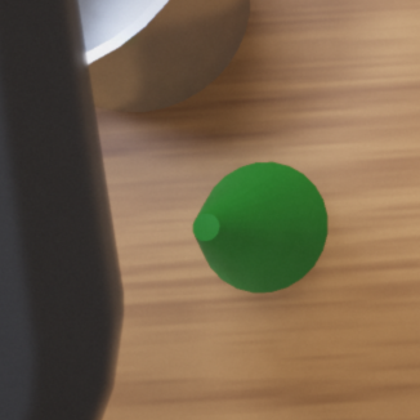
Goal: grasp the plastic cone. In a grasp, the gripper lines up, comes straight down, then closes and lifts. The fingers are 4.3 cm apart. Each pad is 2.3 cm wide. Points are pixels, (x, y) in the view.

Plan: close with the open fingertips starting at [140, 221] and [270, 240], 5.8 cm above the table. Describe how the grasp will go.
It's held firmly, and lifts cleanly.
